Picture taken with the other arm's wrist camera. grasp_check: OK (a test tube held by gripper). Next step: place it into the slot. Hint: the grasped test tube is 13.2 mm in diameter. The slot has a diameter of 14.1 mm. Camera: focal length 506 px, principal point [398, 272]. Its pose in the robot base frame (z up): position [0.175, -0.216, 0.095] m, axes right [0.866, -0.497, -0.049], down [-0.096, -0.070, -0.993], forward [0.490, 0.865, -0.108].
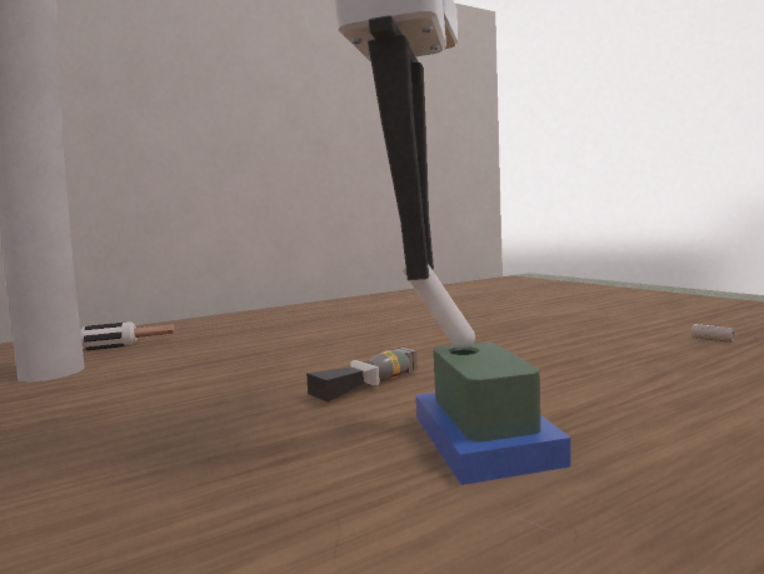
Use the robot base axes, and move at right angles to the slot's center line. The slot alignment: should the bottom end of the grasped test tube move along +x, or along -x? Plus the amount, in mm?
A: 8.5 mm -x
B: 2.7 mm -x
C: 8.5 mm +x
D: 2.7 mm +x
B
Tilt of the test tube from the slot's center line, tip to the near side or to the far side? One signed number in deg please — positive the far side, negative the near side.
-1
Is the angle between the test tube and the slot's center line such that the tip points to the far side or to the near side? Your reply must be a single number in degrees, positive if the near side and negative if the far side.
1
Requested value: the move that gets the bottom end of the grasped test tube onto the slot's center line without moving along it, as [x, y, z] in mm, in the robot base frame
[-2.7, 1.7, 0.0]
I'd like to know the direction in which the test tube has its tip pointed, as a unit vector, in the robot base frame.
[0.41, -0.33, -0.85]
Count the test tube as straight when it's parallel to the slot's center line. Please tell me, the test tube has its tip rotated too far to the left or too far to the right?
Too far to the right.
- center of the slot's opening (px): [463, 350]
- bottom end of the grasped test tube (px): [469, 347]
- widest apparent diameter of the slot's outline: 27 px
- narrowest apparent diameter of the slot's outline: 7 px
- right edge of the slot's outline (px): [476, 350]
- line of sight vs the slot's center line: 75°
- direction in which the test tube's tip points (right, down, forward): [0.56, 0.83, 0.00]
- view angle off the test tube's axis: 78°
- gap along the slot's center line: 1.8 mm
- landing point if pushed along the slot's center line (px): [469, 350]
